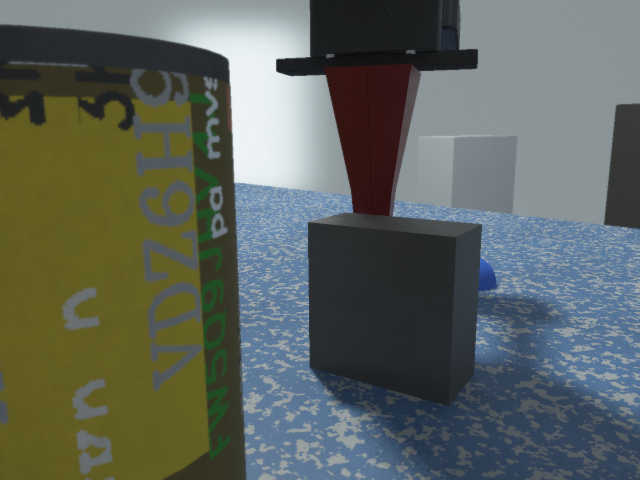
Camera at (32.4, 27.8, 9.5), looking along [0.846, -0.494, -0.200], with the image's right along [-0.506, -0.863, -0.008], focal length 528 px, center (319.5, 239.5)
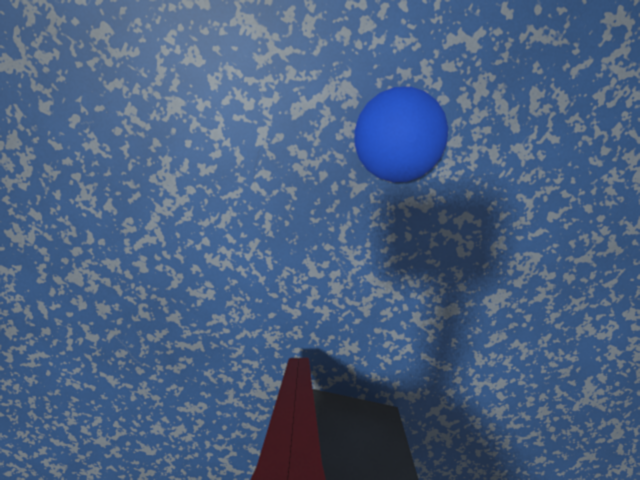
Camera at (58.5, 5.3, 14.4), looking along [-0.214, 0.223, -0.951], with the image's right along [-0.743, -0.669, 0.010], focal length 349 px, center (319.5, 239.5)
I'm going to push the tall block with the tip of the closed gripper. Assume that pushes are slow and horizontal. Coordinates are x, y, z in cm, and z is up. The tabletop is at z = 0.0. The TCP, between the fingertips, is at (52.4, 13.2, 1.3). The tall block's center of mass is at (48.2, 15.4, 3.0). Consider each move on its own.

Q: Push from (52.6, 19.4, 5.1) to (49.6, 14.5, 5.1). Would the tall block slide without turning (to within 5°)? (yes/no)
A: no

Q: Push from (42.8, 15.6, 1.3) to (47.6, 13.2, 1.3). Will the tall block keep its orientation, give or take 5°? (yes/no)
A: no

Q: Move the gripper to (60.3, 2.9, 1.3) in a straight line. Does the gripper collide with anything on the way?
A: No

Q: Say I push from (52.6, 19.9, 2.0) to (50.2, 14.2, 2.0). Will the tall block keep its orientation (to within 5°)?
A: No

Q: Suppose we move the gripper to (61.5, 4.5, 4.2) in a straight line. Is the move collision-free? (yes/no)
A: yes

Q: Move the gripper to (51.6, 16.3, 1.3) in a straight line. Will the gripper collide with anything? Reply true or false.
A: true

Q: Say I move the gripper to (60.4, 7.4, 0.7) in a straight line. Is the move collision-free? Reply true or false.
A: true

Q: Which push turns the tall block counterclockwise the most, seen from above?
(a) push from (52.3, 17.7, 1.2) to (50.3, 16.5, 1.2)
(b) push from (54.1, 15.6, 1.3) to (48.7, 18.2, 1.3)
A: (b)
